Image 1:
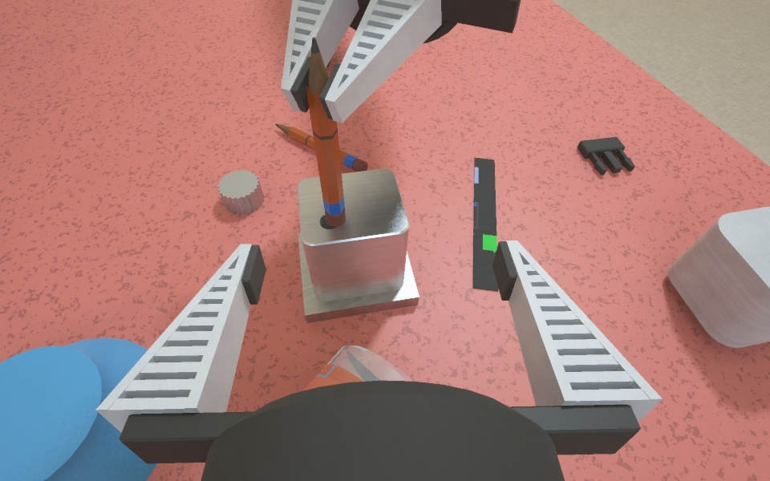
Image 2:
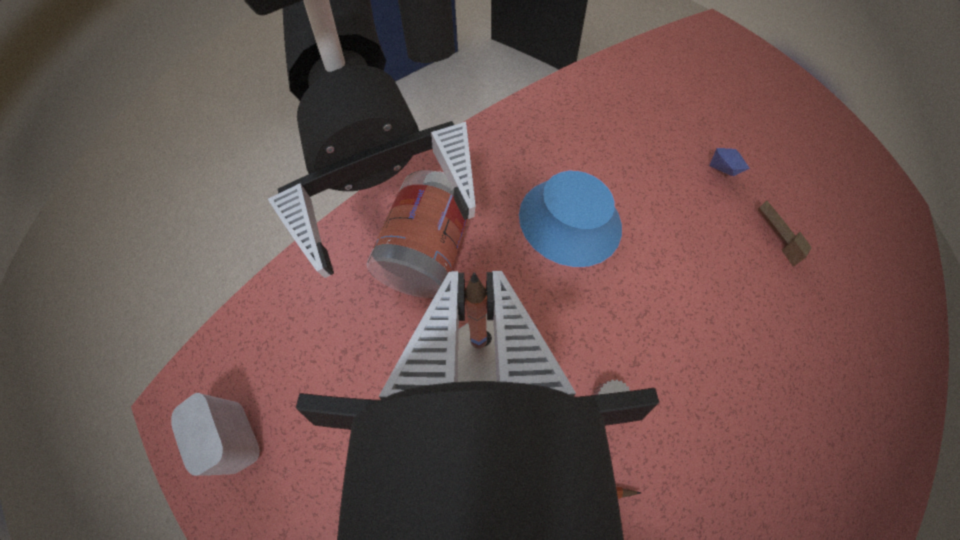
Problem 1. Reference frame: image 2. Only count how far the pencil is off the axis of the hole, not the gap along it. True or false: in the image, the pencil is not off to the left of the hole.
False

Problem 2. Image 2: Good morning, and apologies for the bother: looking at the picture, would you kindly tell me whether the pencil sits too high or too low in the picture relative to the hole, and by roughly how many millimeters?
Too low, by 1.7 mm

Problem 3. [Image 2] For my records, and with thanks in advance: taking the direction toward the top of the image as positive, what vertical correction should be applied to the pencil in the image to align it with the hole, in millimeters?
+1.7 mm
